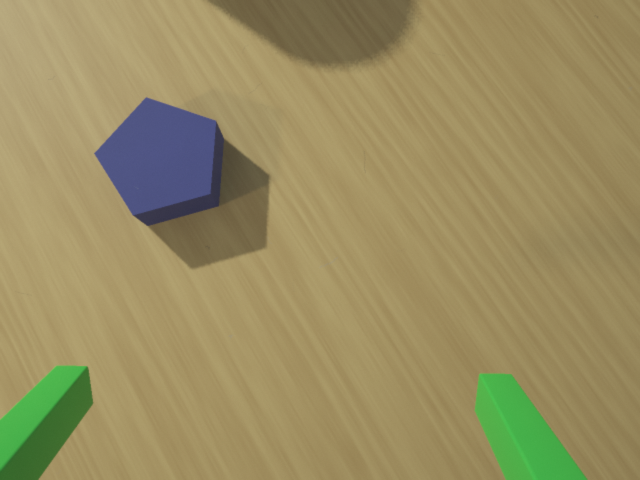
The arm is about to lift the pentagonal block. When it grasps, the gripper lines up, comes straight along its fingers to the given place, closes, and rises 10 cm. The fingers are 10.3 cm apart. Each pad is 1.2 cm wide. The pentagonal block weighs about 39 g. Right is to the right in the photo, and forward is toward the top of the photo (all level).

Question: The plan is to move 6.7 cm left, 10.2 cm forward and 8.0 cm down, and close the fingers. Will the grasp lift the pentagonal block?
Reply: Yes

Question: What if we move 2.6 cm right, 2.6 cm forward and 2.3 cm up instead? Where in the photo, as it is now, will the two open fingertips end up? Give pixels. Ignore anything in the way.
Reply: (168, 274) and (607, 282)

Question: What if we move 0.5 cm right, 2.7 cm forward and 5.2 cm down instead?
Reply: (172, 303) and (444, 308)

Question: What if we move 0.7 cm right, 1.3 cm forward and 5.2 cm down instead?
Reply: (175, 340) and (452, 345)

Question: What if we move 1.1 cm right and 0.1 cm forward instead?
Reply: (130, 381) and (516, 389)

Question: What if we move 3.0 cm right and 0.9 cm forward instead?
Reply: (205, 350) and (586, 357)
